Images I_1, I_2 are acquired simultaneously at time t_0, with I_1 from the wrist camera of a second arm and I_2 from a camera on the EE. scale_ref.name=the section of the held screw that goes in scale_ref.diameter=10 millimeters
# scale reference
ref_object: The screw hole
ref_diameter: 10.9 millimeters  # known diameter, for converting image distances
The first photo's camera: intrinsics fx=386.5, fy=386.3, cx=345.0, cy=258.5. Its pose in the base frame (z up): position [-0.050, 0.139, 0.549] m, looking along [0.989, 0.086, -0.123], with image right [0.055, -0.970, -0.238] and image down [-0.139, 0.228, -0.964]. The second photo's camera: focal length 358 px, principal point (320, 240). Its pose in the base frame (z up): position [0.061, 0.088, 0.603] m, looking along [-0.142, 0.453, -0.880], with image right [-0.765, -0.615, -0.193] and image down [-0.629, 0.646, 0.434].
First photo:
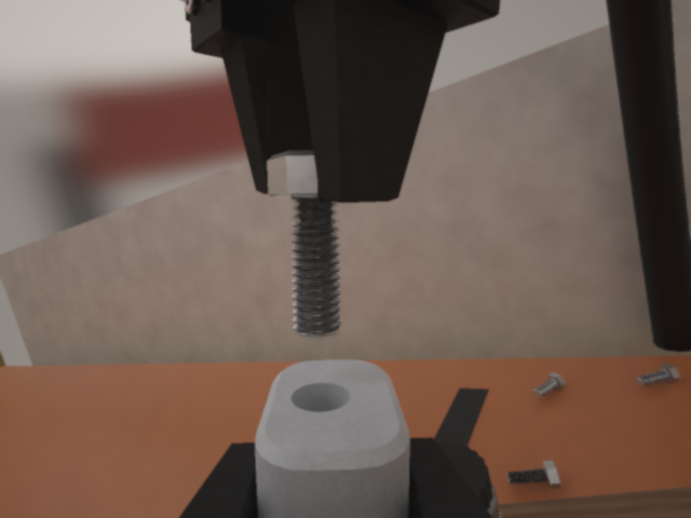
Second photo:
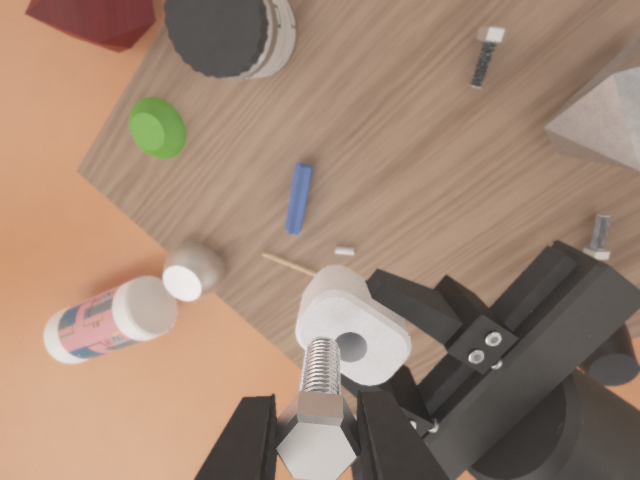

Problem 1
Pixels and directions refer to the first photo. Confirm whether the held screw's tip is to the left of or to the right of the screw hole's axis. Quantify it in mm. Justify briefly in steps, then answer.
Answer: Tip at (317, 330), screw hole at (320, 396)
Gap along the axis ≈ 9.3 mm
Pushed straight in, it lands at (317, 374)
Its miss has a component of 2.6 px to the left
Scale that way ≈ 5.13 px/mm
Offset = 2.6 / 5.13 = 0.5 mm
Answer: 0.5 mm left

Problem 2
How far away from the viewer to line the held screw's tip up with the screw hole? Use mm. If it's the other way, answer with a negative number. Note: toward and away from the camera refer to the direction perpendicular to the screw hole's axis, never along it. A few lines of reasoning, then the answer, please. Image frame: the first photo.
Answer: The first photo: tip at (317, 330), screw hole at (320, 396)
The second photo: tip at (322, 350), screw hole at (350, 347)
Let g be the gap along the axis, d the offset away from the first photo's camera, and s the offset to the right in the first photo
s ≈ -0.5 mm
In the first photo it looks 12.7 mm out along the axis: 0.89 g + 0.46 d = 12.7
In the second photo it looks -7.9 mm across the axis (right is positive): -0.8 d + 0.6 s = -7.9
Solving: g = 9.4 mm, d = 9.5 mm
Answer: -9.5

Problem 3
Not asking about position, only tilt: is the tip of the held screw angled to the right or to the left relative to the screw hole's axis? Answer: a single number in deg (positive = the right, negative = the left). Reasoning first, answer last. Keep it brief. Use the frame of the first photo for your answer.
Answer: Tip at (317, 330)
30 mm back along its center line: (314, 181)
If it were straight, that would be at (314, 181)
The difference has a component of 0.0 px to the left
At about 5.19 px/mm, that's 0.0 / 5.19 = 0.0 mm
Its tail end leans asin(0.0 / 30) = 0° that way
Answer: 0
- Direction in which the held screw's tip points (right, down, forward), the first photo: [0.01, 0.99, 0.14]
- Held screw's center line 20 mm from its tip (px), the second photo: (319, 399)
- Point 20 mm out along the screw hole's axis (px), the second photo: (352, 390)
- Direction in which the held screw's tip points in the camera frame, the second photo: [0.05, -0.27, 0.96]
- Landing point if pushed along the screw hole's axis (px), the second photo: (324, 333)

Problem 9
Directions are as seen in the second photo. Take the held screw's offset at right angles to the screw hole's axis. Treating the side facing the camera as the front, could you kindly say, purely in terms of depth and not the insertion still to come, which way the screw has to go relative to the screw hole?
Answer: Toward the back

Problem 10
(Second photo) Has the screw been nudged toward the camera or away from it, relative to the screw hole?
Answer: Toward it
